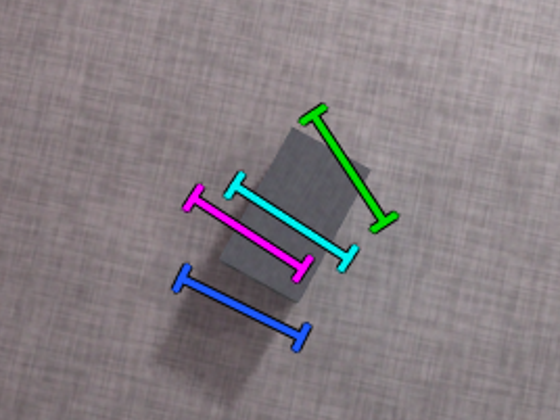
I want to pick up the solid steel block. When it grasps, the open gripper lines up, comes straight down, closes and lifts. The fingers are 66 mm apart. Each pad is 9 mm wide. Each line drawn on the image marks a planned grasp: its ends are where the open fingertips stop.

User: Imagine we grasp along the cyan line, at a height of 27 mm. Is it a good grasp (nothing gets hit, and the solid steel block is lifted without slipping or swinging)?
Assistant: Yes.
